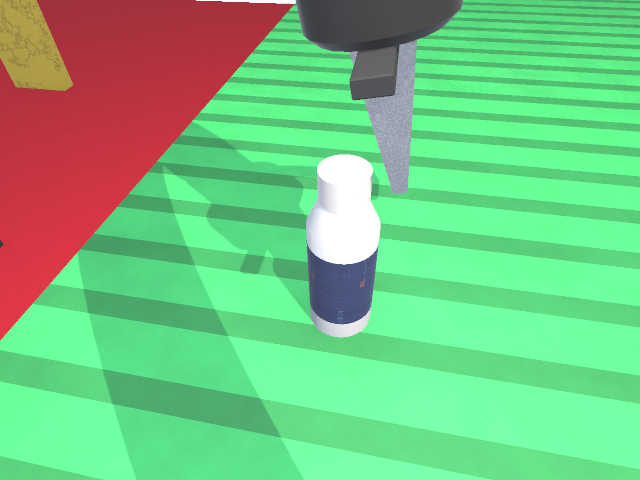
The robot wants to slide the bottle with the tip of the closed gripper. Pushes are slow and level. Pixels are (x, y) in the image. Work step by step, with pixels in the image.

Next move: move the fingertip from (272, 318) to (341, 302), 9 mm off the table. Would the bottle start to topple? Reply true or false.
Center of mass: (341, 260)
The push is 9 mm up, and the edge of the base is 21 mm past the center of mass.
Tipping takes table friction over about 2.3, and most tables have less.
Answer: false
